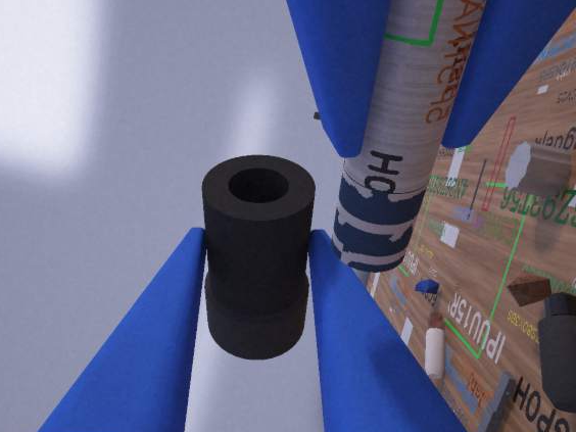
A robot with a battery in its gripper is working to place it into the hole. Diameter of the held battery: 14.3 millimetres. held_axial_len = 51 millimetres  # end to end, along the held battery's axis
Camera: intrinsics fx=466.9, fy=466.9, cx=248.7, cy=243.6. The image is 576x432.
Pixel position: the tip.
(367, 247)

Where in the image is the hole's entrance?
(258, 184)

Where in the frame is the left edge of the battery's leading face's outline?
(330, 243)

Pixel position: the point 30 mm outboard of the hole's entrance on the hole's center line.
(260, 59)

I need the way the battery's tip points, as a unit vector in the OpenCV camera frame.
[0.00, 0.74, 0.68]

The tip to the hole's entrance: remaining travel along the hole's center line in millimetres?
2.8 mm

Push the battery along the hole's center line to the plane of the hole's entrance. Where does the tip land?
(365, 257)

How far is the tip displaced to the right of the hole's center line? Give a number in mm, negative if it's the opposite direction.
24.7

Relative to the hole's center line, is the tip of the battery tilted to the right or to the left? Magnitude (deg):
0°

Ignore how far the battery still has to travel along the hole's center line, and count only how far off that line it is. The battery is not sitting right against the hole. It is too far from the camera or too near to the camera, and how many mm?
Too near to the camera, by 21.8 mm.

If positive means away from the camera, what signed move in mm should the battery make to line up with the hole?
+21.8 mm
